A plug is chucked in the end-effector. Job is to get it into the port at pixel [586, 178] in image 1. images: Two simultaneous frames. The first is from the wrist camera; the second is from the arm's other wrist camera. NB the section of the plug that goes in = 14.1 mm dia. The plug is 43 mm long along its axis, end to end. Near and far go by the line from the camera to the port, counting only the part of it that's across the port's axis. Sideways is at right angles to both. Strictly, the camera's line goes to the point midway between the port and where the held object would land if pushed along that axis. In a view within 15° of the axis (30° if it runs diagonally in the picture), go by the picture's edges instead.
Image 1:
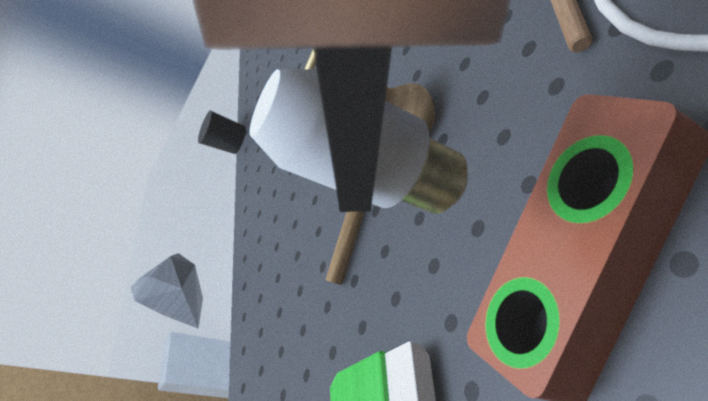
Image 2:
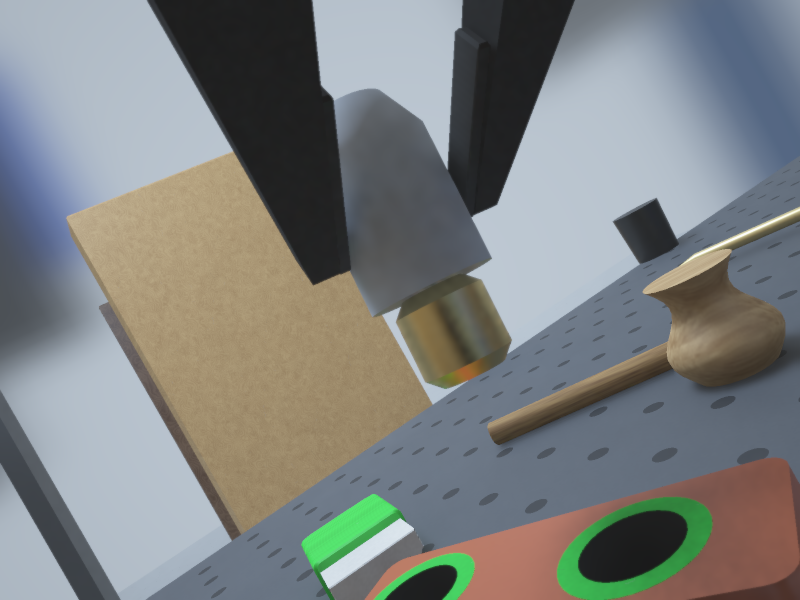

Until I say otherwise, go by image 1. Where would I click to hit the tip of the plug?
[452, 185]
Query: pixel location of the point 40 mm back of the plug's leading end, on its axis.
[282, 110]
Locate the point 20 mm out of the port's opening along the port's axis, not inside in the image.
[527, 147]
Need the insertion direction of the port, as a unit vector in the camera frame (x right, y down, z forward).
[0.82, 0.30, 0.49]
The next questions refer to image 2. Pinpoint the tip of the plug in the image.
[474, 373]
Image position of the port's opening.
[631, 544]
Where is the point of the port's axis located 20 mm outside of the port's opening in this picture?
[551, 403]
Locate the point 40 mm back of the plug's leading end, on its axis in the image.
[355, 133]
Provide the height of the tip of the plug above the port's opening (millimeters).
25.4 mm
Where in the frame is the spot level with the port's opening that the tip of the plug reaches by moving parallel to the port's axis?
[559, 524]
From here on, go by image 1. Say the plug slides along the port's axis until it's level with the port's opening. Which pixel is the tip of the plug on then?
[529, 218]
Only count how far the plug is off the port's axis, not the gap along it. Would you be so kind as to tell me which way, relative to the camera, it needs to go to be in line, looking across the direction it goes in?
Toward the camera
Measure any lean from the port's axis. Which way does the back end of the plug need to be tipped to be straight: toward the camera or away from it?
The back end needs to be tipped toward the camera.
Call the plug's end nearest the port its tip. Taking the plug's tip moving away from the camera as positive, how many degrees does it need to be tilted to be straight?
5.2°
